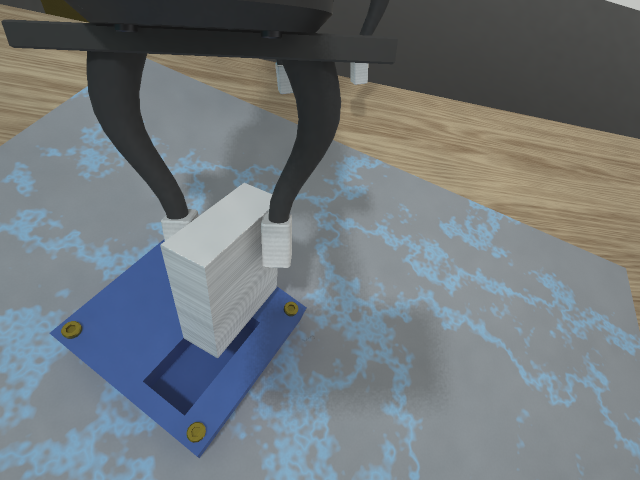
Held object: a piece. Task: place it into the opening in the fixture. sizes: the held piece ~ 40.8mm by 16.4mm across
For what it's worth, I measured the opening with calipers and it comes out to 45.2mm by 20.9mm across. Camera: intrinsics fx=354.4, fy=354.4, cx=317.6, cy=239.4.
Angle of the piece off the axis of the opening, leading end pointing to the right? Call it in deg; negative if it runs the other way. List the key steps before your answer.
Leading end at [233, 311]
50 mm back along its center line: [227, 219]
If it were straight, that would be at [239, 250]
The difference has a component of 11.5 px to the left
At about 3.25 px/mm, that's 11.5 / 3.25 = 3.5 mm
Its upper end leans asin(3.5 / 50) = 4° that way, so its leading end points to the right
Final answer: +4
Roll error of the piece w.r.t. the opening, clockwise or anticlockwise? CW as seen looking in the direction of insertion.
anticlockwise
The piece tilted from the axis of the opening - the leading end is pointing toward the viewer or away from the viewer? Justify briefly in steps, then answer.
If it were straight, the piece would be seen about 21° from end-on
It's seen about 36° from end-on
Its upper end leans 36 - 21 = 15° away from the viewer, so its leading end points toward the viewer
Final answer: toward
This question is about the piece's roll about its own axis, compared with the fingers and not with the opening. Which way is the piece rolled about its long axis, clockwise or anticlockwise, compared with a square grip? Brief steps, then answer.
Across its leading end, its midline runs from [218, 302] to [250, 319]
Square in the fingers, that would run from [214, 309] to [253, 312]
So it's rolled about 27° clockwise
Final answer: clockwise
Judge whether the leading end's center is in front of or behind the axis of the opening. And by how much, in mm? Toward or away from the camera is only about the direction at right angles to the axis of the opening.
behind, 13.1 mm
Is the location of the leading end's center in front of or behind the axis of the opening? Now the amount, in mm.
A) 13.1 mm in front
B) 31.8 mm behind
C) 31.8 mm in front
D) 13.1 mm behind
D
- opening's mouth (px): [205, 349]
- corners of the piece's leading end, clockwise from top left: [246, 272], [276, 287], [217, 358], [183, 338]
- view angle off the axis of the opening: 16°
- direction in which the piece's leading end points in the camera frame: [-0.12, 0.73, 0.67]
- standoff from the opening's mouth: 8.2 mm
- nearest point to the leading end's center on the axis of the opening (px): [205, 343]
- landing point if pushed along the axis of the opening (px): [233, 317]
